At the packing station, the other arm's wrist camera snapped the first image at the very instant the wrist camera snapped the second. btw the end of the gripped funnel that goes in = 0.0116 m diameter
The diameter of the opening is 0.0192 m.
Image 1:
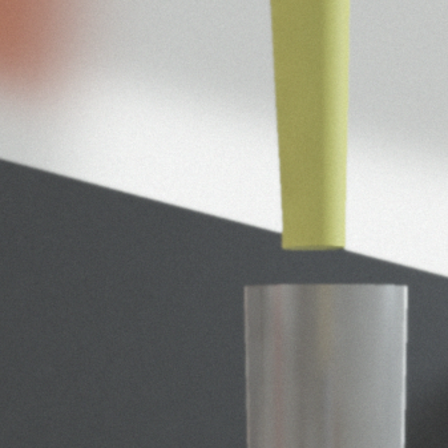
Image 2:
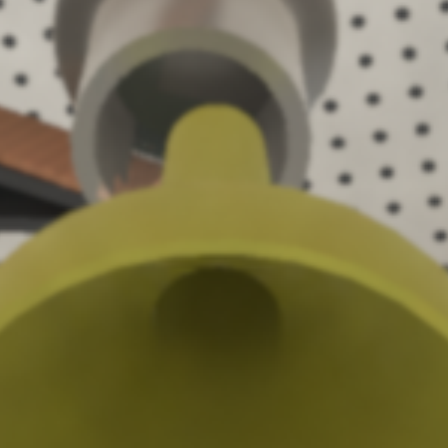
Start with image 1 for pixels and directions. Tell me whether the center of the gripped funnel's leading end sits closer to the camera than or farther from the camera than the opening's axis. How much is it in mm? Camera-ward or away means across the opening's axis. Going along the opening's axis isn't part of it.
2.1 mm farther
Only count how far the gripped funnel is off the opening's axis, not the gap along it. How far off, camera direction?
2.1 mm too far from the camera.
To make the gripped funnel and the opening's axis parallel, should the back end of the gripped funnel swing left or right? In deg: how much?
1° right
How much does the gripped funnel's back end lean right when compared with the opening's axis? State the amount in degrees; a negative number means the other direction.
-1
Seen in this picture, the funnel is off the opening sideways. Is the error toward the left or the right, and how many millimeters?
Toward the left, 1.6 mm
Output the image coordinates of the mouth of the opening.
[325, 286]
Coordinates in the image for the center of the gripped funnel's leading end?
[314, 247]
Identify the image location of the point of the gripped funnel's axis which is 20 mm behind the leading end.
[311, 102]
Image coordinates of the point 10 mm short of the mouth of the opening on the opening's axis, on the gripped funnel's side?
[325, 215]
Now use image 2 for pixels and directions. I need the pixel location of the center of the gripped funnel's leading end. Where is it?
[215, 152]
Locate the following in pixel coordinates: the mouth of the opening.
[190, 145]
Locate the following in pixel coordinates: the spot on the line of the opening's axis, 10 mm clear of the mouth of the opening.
[189, 178]
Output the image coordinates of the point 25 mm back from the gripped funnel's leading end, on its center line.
[216, 243]
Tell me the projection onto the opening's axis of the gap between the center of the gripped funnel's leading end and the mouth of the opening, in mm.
5.7
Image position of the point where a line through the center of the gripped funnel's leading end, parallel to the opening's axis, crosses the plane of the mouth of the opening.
[215, 134]
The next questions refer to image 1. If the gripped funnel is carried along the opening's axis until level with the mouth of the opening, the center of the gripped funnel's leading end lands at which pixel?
[314, 287]
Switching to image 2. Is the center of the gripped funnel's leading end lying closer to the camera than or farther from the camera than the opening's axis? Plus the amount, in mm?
1.1 mm closer
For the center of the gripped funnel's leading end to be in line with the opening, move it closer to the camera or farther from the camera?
farther
